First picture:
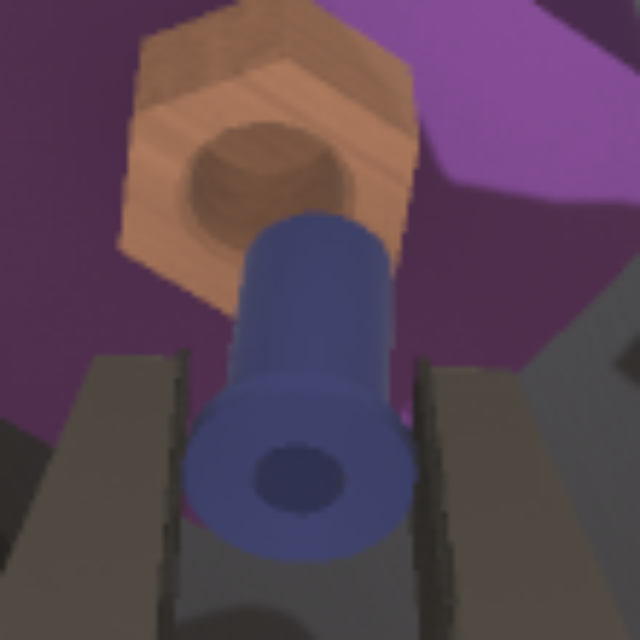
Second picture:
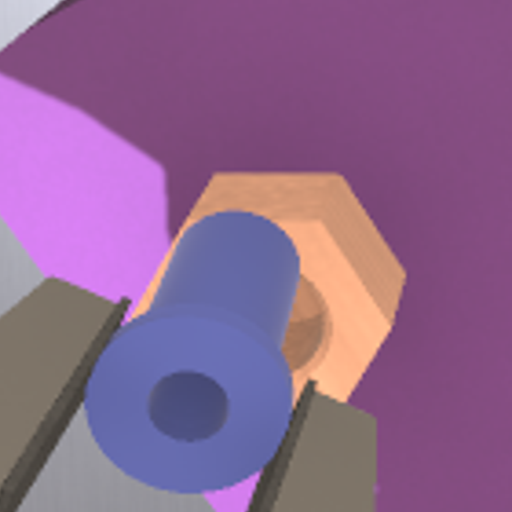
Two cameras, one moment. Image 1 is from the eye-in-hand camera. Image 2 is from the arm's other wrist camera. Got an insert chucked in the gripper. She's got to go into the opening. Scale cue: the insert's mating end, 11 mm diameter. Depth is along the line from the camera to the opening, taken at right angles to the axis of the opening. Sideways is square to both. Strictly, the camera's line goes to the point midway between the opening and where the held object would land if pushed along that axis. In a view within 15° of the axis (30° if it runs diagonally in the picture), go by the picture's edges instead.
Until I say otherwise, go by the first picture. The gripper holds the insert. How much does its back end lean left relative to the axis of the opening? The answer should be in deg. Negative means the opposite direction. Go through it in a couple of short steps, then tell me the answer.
Leading end at [318, 274]
20 mm back along its center line: [301, 454]
If it were straight, that would be at [322, 454]
The difference has a component of 20.8 px left
At about 15.63 px/mm, that's 20.8 / 15.63 = 1.3 mm
Its back end leans asin(1.3 / 20) = 4° that way, so its leading end points right
Answer: +4
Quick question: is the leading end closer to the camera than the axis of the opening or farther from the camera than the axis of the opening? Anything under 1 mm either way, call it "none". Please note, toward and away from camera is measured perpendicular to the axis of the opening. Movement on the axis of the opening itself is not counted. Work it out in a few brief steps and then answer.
The first picture: leading end at [318, 274], opening at [266, 198]
The second picture: leading end at [236, 268], opening at [259, 326]
Let g be the gap along the axis, d the offset away from the first picture's camera, and s the offset to the right in the first picture
s ≈ 3.7 mm
In the first picture it looks 5.6 mm out along the axis: 0.56 g + 0.83 d - 0.02 s = 5.6
In the second picture it looks -3.8 mm out along the axis: 0.49 g - 0.87 d + 0.02 s = -3.8
Solving: g = 1.9 mm, d = 5.5 mm
Answer: farther
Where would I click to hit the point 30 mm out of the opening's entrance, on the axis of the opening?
[262, 474]
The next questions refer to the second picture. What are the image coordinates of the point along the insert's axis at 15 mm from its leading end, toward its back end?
[206, 355]
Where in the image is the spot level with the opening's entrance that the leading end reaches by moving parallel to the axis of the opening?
[241, 259]
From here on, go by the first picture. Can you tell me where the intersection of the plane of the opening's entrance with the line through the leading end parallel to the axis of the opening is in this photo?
[317, 259]
